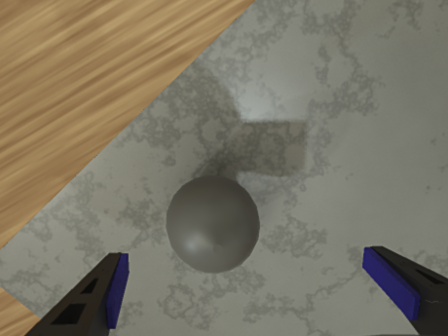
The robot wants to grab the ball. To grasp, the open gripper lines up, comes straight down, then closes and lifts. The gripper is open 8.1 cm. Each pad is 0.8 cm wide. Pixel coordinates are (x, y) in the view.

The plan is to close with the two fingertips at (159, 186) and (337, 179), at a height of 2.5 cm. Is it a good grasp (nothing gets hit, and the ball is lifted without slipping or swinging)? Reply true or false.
false
